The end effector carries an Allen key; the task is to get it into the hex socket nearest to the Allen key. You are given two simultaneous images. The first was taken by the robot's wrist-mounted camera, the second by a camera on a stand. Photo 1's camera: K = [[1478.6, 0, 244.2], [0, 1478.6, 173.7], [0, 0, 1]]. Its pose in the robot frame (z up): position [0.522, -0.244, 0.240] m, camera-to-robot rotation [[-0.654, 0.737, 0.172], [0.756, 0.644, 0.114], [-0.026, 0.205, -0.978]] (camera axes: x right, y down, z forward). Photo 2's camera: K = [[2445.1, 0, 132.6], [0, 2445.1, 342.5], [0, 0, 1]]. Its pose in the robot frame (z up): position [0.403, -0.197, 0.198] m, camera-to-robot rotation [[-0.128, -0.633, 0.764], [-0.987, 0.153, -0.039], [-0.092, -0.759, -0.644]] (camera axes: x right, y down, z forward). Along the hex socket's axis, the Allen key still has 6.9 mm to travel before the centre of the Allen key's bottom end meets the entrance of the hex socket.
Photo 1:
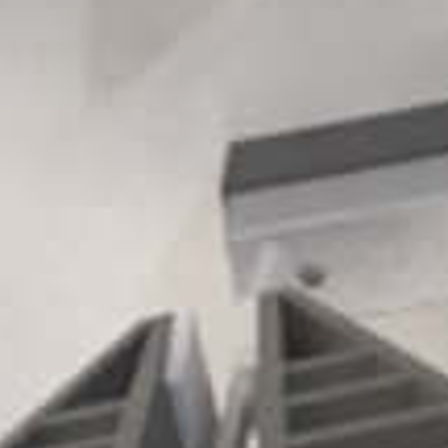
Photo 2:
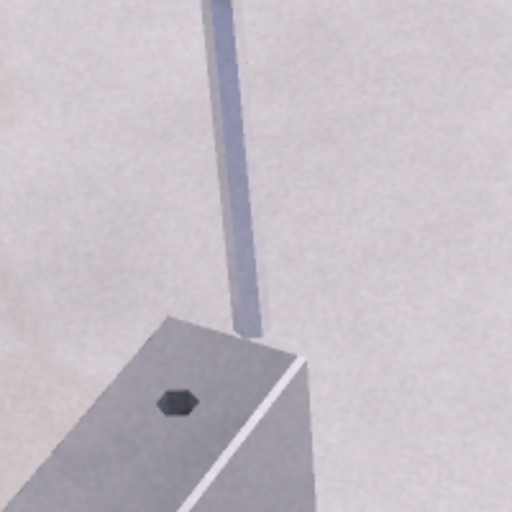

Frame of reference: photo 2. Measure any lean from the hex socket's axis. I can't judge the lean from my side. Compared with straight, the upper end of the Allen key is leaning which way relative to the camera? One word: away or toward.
away
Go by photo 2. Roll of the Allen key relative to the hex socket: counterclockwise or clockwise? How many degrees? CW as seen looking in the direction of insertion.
2° counterclockwise
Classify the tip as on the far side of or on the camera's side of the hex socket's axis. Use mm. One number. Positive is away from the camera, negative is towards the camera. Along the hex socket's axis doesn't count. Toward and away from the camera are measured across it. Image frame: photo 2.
0.4
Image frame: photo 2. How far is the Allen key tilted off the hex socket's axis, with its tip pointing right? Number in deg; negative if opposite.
1
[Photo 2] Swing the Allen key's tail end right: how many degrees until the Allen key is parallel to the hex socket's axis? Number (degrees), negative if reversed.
1
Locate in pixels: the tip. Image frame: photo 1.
[272, 253]
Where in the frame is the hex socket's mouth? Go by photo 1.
[312, 275]
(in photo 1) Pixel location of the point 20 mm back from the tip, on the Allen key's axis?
[259, 313]
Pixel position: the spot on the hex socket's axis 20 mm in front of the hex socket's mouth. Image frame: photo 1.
[315, 323]
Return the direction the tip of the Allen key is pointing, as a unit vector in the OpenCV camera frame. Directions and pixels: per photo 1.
[0.09, -0.27, 0.96]
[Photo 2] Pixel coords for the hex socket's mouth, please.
[177, 403]
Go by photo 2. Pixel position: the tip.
[252, 330]
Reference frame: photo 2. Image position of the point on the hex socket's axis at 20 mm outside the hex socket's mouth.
[157, 215]
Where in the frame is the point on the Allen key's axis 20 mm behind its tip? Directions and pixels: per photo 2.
[232, 121]
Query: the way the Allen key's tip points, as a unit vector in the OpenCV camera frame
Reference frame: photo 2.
[0.11, 0.81, 0.57]
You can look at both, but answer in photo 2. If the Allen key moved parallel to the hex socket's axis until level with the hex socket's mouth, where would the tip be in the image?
[257, 392]
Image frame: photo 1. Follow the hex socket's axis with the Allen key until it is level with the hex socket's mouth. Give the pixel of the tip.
[272, 239]
